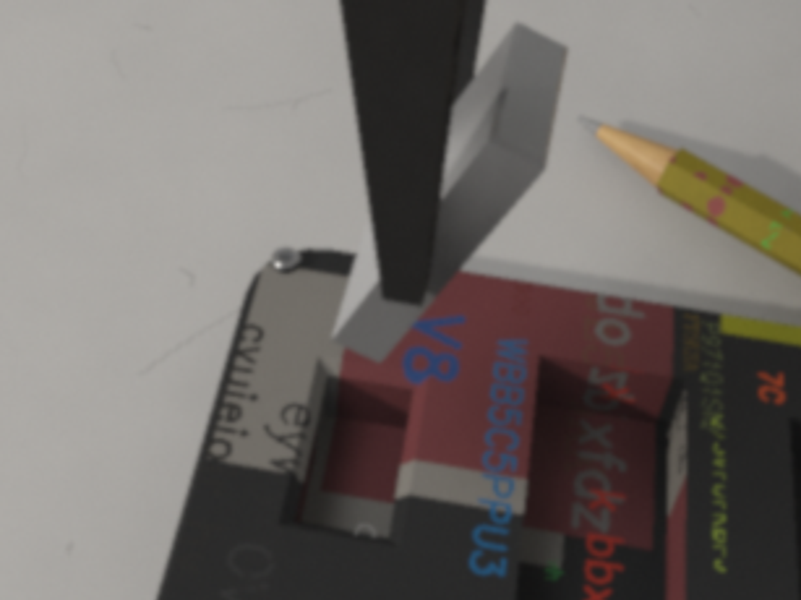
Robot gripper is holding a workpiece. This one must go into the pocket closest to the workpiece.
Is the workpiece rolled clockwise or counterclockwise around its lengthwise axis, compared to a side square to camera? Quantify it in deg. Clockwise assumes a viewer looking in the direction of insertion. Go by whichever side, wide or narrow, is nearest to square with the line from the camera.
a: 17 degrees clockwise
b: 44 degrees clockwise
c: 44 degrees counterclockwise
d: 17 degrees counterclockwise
d
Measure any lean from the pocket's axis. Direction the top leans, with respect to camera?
Toward the camera.
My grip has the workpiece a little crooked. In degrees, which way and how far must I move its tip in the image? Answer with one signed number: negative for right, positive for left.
-21°
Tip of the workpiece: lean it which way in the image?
Right
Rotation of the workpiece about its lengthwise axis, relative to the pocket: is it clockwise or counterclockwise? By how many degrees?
3 degrees clockwise
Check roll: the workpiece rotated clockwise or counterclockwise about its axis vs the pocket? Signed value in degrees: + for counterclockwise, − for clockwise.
-3
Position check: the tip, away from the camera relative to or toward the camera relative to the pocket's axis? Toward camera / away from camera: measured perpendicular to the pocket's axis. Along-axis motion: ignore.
toward
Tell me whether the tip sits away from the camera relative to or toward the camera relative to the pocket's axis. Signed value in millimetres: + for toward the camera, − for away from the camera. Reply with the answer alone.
1.6
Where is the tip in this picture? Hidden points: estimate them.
(370, 294)
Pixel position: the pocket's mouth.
(357, 446)
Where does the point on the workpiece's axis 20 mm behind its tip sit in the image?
(436, 210)
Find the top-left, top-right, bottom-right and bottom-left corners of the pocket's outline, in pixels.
(328, 367), (414, 381), (388, 532), (294, 515)
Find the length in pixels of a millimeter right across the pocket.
6.5
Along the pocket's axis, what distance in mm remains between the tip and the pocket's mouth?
38.3 mm
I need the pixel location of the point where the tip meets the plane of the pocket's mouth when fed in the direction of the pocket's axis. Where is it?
(355, 455)
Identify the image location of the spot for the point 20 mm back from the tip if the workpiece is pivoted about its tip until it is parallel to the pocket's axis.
(380, 191)
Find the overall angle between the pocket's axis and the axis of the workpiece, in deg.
21
